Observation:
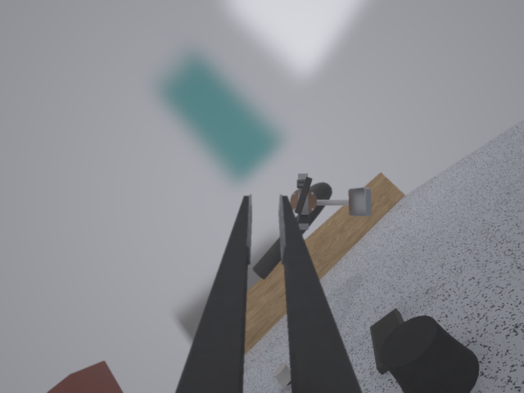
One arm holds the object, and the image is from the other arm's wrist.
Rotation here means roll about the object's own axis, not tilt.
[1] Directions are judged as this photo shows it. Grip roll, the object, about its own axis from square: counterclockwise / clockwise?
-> clockwise
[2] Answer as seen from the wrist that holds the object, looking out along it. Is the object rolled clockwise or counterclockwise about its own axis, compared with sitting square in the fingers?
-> counterclockwise
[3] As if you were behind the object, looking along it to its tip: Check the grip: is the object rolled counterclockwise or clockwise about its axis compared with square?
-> counterclockwise
